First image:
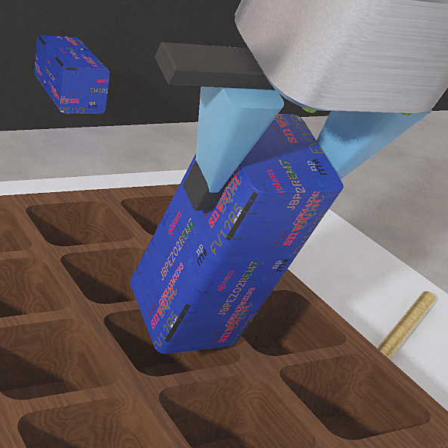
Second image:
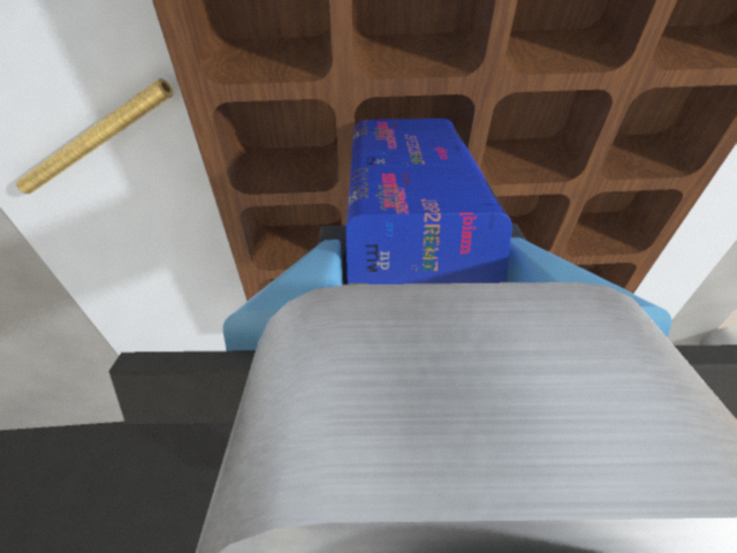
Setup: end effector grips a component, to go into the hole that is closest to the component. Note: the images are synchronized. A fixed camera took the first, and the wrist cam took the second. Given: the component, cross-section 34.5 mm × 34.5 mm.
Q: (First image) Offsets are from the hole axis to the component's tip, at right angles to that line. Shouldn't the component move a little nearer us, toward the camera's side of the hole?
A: Yes

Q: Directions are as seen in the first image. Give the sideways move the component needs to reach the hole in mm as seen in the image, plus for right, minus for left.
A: -3 mm

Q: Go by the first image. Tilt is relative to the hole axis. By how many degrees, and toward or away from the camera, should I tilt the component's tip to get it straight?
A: 19 degrees, toward the camera.

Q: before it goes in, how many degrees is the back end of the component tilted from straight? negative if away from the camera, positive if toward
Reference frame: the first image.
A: +19°

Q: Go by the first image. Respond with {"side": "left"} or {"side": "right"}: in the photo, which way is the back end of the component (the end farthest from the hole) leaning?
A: {"side": "right"}

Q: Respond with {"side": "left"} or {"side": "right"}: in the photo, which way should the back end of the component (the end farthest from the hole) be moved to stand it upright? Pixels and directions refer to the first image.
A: {"side": "left"}

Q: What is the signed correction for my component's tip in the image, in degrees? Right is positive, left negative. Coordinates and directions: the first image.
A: 15°
